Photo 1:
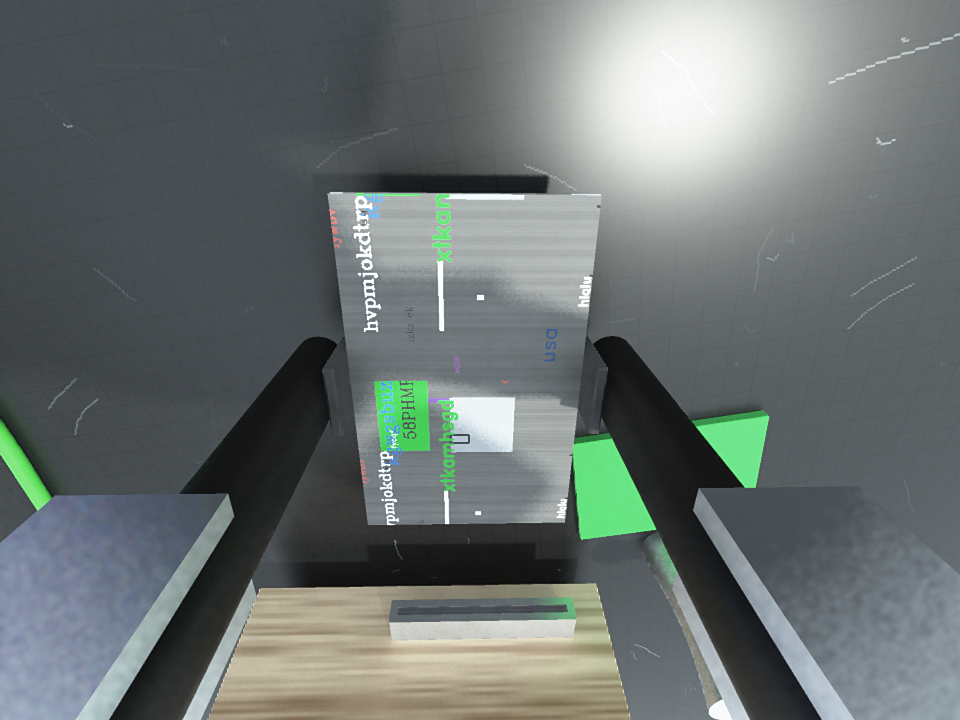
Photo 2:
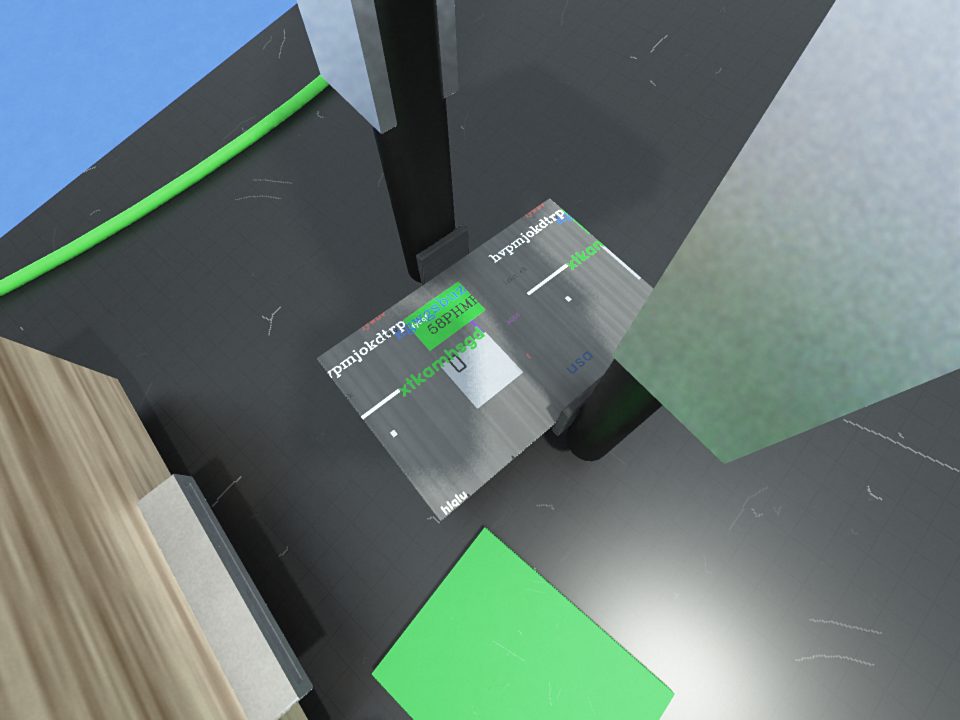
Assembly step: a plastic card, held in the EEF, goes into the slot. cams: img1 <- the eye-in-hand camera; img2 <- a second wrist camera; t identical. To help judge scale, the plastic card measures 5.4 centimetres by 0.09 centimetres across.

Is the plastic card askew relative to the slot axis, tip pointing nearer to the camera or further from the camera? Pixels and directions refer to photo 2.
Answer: nearer

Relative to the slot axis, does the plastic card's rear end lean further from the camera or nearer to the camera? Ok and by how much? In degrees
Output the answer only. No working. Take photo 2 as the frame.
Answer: further, 6.0 degrees

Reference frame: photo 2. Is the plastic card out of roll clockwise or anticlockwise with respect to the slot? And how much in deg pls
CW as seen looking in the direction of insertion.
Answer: 0.0 degrees

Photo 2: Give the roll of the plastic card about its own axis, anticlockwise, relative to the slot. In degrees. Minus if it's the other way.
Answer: 0.0
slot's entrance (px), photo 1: [483, 609]
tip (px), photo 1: [466, 523]
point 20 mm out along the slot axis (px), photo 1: [484, 571]
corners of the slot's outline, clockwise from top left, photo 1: [398, 607], [566, 604], [568, 612], [397, 615]
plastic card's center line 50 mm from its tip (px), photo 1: [466, 358]
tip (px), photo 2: [374, 434]
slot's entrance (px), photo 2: [239, 575]
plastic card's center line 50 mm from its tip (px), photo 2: [522, 321]
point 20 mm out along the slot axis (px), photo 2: [308, 517]
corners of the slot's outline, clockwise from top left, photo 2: [183, 482], [190, 483], [303, 680], [298, 684]
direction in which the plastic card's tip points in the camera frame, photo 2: [-0.77, 0.59, -0.26]
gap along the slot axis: 44.5 mm
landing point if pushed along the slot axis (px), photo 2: [224, 556]
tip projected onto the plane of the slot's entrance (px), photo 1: [466, 615]

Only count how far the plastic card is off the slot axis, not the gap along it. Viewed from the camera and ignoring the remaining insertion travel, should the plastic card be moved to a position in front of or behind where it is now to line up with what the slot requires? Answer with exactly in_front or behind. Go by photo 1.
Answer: behind

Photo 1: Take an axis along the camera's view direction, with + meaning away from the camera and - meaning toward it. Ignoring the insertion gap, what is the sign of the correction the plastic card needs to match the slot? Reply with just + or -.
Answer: +
